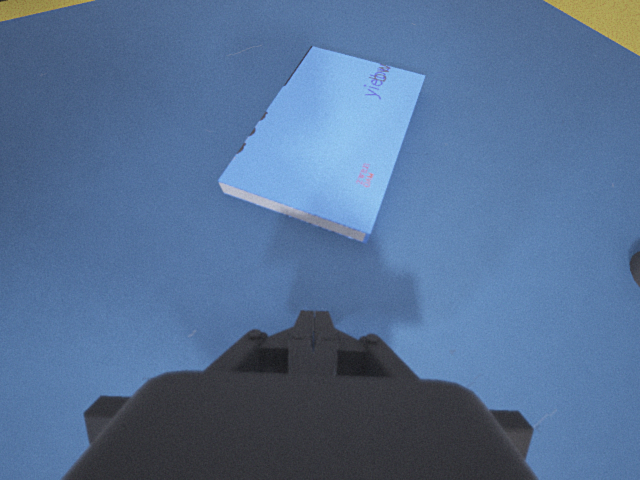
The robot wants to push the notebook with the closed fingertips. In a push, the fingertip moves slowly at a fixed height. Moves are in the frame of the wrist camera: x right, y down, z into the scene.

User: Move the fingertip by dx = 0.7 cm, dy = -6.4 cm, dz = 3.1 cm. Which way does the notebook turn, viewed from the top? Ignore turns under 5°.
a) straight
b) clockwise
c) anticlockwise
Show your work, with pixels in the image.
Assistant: The push goes from (314, 322) to (328, 187).
In the image, it goes mostly up.
The center of mass is at (334, 128).
The push's line passes through the center of mass.
Pushing up, through the center of mass, slides it with almost no turn.
Answer: a

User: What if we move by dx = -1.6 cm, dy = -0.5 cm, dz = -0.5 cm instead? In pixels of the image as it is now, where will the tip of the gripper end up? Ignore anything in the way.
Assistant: (274, 313)

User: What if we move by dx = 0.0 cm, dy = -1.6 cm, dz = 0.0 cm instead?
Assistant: (314, 284)
